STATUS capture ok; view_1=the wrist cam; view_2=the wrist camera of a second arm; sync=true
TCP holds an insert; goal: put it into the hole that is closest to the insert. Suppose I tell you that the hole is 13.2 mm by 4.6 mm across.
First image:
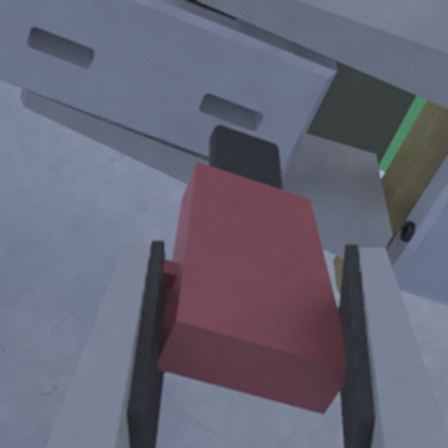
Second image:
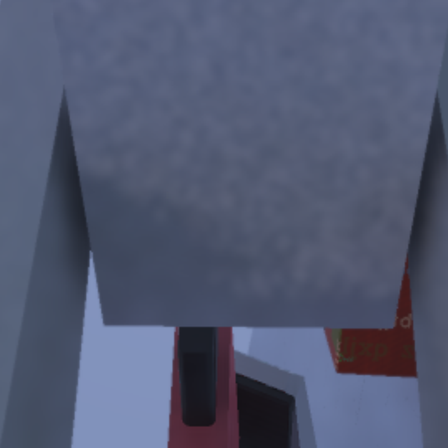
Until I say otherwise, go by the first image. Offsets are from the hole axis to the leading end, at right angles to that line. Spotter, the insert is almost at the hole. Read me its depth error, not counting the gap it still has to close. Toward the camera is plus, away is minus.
+7.5 mm

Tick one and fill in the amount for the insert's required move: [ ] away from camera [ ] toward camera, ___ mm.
Away from camera, 7.5 mm

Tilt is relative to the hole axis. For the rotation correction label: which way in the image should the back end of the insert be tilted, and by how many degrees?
Left, 3°

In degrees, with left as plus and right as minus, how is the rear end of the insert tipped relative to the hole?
-3°

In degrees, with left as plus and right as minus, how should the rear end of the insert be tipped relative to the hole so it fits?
+3°

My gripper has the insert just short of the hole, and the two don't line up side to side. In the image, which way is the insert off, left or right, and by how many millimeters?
Right, 2.8 mm

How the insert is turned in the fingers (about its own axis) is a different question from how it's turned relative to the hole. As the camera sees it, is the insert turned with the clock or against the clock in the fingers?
with
